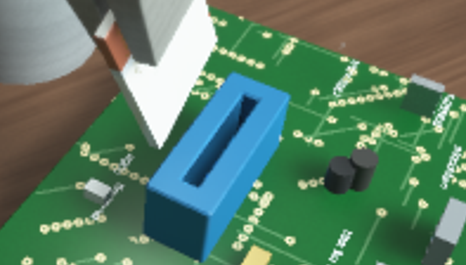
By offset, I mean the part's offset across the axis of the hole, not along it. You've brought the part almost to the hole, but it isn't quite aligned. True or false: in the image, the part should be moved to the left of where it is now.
False
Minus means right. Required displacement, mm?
-7.6 mm
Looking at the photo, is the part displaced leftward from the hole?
Yes
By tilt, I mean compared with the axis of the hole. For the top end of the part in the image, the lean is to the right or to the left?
left
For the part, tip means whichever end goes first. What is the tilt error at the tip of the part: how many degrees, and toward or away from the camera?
15° away from the camera
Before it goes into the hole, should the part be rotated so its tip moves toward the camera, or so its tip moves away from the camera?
It should be rotated so its tip moves toward the camera.
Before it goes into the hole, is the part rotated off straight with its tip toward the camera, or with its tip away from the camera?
It's rotated with its tip away from the camera.
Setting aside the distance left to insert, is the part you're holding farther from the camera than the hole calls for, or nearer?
Farther
